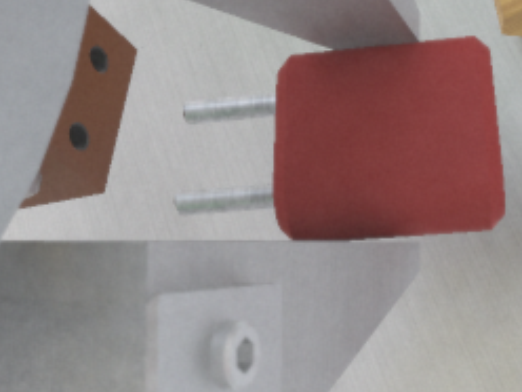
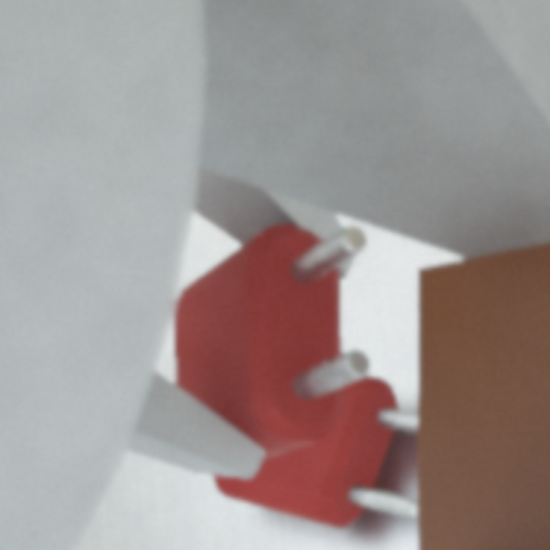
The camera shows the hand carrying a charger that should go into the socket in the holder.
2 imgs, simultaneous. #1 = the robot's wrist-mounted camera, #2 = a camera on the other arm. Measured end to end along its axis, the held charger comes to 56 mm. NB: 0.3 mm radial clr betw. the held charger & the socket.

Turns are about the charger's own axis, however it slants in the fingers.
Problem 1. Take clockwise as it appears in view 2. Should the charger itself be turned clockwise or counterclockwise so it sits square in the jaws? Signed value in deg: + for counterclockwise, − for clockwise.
-25

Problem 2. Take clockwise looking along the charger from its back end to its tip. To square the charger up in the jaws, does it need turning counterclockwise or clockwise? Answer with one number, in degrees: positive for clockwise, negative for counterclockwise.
-25
